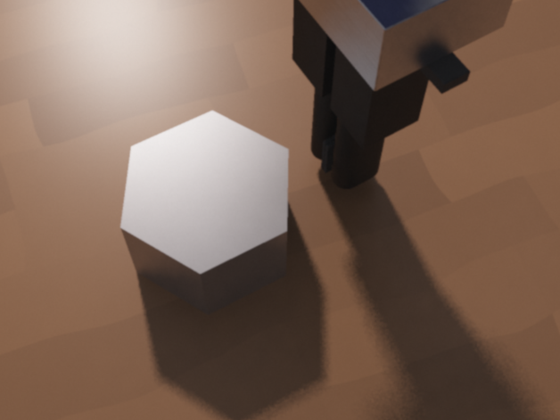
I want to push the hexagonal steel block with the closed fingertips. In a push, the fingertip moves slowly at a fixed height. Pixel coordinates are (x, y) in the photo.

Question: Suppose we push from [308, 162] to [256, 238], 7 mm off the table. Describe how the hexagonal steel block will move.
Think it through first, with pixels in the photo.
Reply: In the photo, it goes mostly down.
The center of mass is at [210, 212]. Projected to the push's height, it's at [212, 228].
The push's line passes right of the center of mass.
Pushing down, right of the center of mass, turns it clockwise.
Answer: It slides, and turns clockwise by about 30° (seen from above).
